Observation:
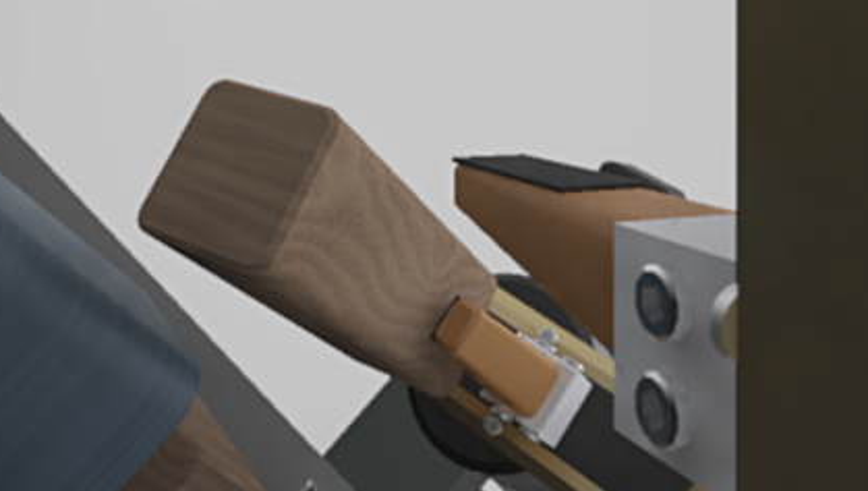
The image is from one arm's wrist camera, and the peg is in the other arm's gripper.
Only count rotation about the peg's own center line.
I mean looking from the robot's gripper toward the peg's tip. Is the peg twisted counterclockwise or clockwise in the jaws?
clockwise

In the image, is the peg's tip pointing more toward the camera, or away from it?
toward

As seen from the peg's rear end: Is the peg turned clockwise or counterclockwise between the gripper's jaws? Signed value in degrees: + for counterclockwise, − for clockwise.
-12

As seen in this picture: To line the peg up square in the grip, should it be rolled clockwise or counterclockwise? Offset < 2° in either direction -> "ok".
clockwise
